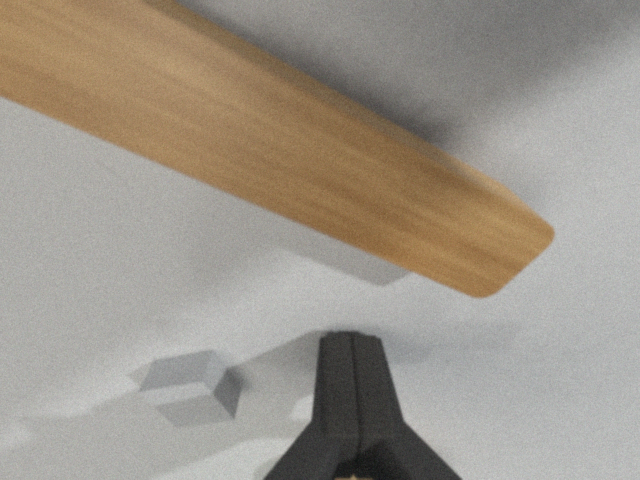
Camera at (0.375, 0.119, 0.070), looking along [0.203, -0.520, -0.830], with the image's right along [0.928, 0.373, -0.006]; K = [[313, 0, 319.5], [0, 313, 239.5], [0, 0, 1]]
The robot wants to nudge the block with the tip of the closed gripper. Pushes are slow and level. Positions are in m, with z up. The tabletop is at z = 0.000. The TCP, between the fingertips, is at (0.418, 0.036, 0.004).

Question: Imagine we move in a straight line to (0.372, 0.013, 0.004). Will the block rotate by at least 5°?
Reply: Yes.

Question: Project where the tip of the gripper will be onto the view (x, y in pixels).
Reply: (198, 364)

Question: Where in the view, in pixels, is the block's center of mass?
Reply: (194, 389)

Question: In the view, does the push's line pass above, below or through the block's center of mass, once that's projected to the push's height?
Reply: Above it

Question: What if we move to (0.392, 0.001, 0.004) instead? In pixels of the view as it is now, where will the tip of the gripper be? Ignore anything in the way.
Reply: (247, 394)

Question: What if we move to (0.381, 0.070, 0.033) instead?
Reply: (251, 342)
